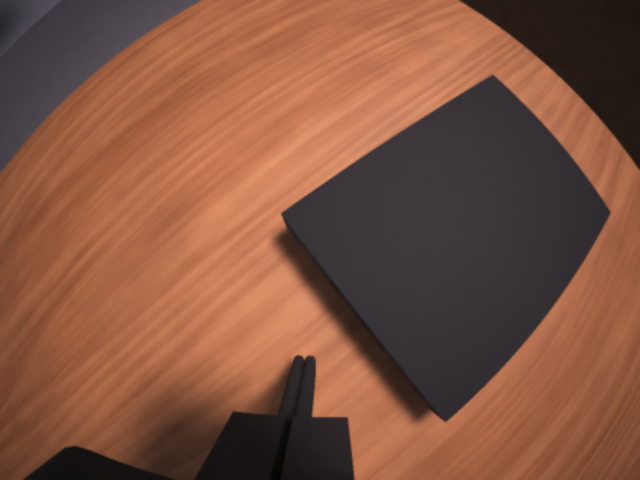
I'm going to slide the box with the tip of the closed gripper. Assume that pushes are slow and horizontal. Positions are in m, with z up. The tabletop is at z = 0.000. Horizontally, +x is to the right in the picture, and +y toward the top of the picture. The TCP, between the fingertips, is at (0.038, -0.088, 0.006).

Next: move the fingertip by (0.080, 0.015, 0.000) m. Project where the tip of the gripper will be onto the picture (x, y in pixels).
(465, 329)

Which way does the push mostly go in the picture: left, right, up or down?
right

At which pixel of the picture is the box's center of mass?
(482, 216)

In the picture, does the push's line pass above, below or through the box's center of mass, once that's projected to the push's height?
Below it

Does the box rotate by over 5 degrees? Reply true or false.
true

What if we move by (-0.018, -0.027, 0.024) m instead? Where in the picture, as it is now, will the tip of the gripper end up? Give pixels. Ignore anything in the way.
(256, 437)
